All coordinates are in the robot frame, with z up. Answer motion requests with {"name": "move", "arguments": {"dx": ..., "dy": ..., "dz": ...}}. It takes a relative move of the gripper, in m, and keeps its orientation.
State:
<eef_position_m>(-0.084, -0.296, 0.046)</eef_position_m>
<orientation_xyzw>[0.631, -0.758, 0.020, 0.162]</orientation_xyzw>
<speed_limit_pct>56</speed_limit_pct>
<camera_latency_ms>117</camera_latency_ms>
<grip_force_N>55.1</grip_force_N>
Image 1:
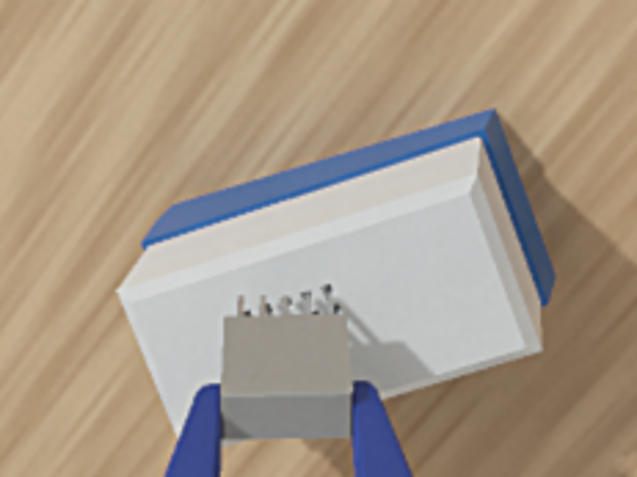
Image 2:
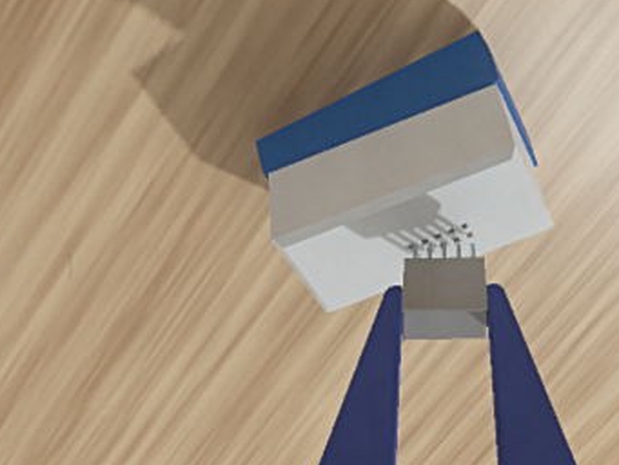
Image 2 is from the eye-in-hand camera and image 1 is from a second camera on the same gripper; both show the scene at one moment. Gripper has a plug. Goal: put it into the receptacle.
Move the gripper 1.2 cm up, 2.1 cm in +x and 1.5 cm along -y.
{"name": "move", "arguments": {"dx": 0.021, "dy": -0.015, "dz": 0.012}}
